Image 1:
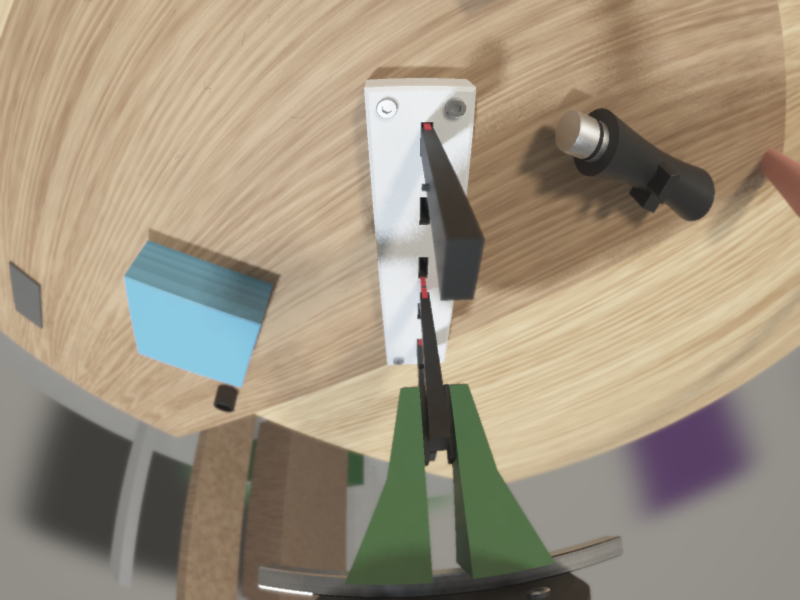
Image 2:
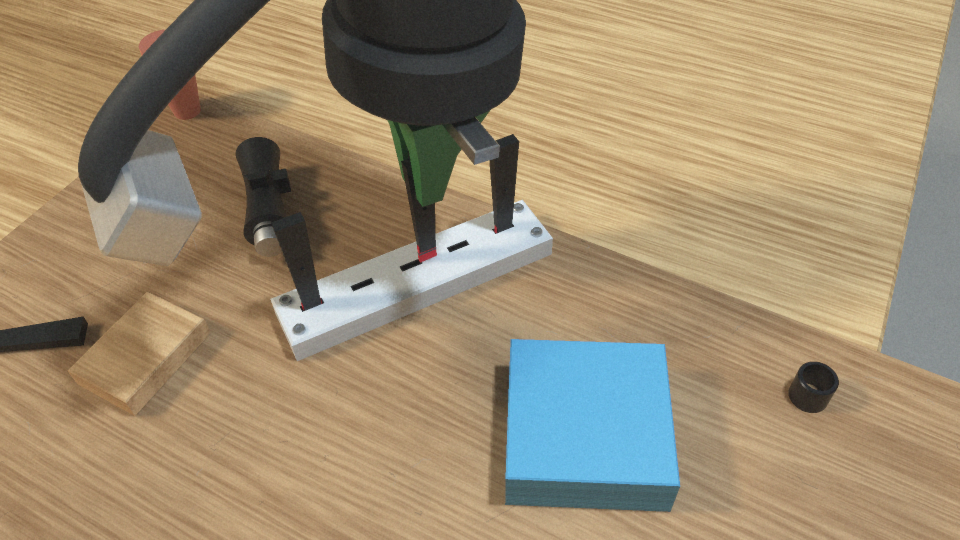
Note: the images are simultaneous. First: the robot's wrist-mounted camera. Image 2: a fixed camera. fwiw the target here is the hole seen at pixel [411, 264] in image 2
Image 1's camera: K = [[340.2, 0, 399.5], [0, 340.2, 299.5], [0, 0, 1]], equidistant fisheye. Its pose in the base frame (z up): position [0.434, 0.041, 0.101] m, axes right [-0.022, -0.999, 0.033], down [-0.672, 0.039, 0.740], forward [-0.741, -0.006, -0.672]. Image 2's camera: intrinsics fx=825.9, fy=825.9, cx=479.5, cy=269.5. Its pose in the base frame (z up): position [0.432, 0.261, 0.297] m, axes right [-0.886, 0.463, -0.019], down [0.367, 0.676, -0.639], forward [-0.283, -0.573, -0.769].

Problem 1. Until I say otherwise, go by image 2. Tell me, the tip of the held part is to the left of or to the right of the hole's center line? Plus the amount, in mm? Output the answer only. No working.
7.8 mm right

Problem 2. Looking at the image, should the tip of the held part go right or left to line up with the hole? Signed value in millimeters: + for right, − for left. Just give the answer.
-7.8

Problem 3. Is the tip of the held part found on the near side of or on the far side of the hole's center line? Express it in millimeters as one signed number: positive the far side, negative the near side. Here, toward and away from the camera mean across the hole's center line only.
2.9

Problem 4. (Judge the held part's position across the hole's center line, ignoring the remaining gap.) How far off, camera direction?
2.9 mm too far from the camera.
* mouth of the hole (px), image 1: (423, 267)
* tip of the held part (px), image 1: (422, 284)
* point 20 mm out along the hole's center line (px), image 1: (428, 311)
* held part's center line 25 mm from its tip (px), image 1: (428, 340)
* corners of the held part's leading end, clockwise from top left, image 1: (420, 277), (425, 276), (424, 292), (420, 292)
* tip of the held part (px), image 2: (427, 258)
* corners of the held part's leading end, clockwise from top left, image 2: (418, 260), (434, 253), (436, 255), (420, 262)
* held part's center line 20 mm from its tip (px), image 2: (424, 228)
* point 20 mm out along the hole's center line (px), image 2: (407, 235)
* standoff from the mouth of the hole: 0.1 mm
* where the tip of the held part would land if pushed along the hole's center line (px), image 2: (427, 258)
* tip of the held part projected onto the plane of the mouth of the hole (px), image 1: (422, 284)
